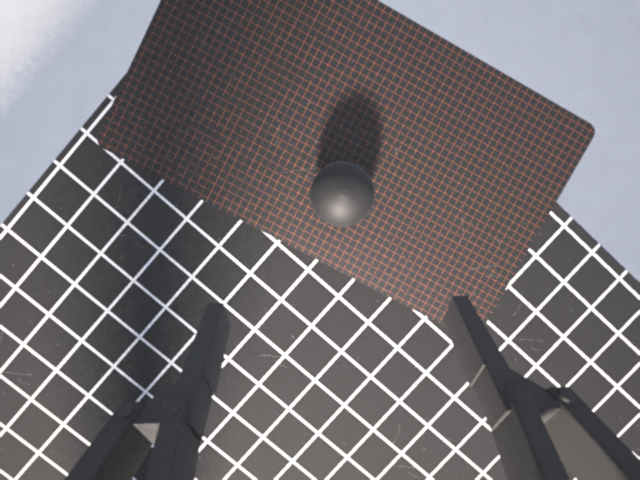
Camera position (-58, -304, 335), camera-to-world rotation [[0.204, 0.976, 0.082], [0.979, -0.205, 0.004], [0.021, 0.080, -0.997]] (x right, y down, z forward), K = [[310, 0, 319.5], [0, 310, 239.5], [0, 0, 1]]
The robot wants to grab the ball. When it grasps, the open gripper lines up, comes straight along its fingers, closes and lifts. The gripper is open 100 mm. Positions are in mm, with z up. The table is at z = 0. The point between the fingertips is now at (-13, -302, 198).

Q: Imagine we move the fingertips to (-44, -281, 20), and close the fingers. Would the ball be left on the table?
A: Yes
